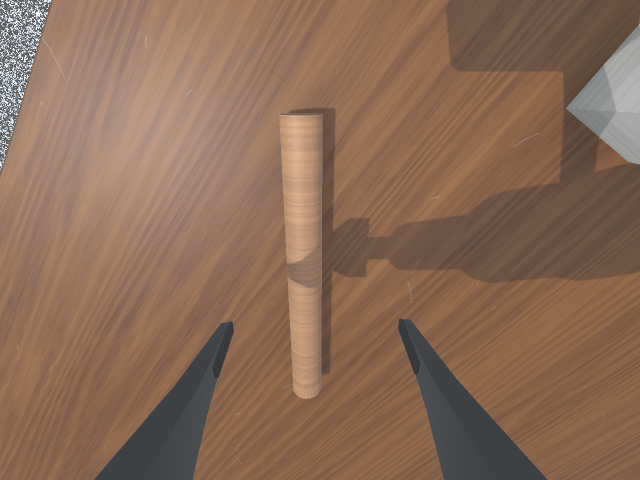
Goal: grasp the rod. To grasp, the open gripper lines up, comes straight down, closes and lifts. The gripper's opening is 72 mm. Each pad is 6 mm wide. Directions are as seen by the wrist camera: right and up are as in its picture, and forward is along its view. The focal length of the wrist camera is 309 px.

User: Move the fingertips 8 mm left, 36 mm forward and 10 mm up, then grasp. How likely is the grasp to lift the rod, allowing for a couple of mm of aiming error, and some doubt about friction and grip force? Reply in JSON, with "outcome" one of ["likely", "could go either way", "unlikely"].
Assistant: {"outcome": "unlikely"}

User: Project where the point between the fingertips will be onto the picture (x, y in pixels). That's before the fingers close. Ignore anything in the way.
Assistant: [301, 288]

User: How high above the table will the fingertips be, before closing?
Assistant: 18 mm

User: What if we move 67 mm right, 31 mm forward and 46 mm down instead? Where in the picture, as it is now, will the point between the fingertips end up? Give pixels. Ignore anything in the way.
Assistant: [442, 395]

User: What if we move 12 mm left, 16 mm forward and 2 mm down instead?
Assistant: [291, 319]

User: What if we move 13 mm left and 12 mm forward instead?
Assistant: [288, 317]

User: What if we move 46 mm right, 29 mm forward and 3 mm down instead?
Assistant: [404, 315]
